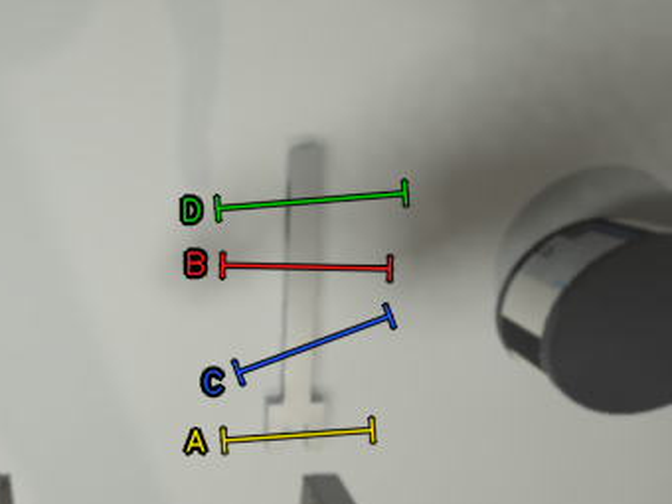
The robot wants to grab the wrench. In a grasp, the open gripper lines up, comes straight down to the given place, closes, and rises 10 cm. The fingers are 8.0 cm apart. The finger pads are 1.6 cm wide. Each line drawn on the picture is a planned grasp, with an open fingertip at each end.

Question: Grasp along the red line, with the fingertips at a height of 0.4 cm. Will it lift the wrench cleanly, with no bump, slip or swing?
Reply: Yes
